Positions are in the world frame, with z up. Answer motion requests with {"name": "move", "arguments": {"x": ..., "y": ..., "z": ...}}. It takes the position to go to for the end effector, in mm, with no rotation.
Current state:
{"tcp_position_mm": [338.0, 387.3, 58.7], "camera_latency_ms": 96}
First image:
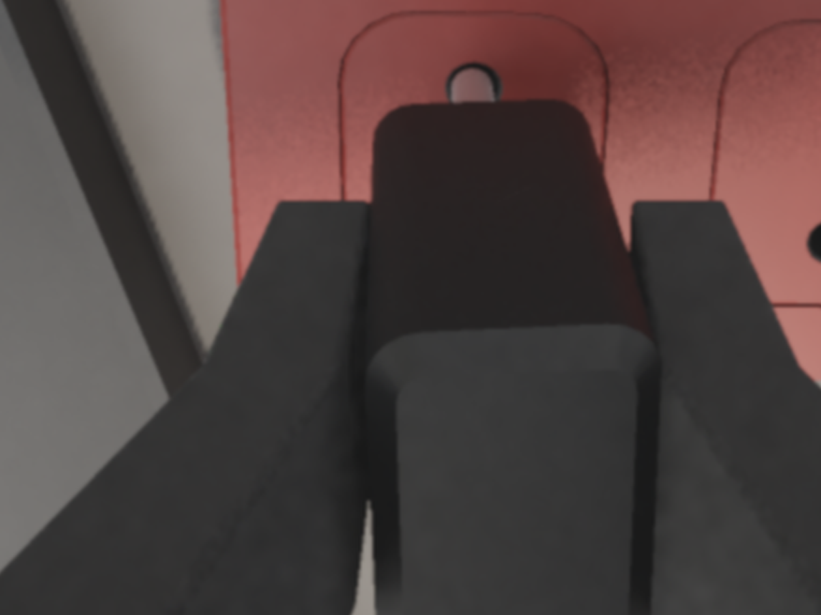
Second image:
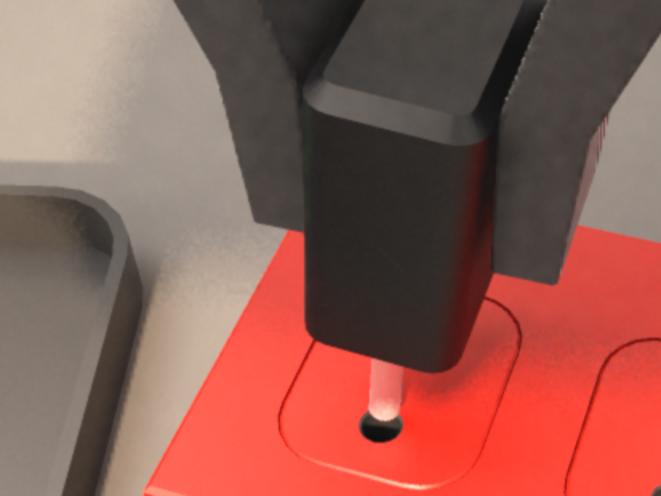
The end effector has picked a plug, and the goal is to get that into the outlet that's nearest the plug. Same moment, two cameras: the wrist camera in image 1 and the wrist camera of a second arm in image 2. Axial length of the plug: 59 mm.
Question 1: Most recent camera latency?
96 ms

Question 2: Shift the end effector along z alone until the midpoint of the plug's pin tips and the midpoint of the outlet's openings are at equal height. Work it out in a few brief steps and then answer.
Now at [338.0, 387.3, 58.7]
Move by [0.0, 0.0, -1.8]
x: 338.0 + 0.0 = 338.0
y: 387.3 + 0.0 = 387.3
z: 58.7 - 1.8 = 56.9
Final answer: {"name": "move", "arguments": {"x": 338.0, "y": 387.3, "z": 56.9}}

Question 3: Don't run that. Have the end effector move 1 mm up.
{"name": "move", "arguments": {"x": 338.0, "y": 387.3, "z": 59.7}}
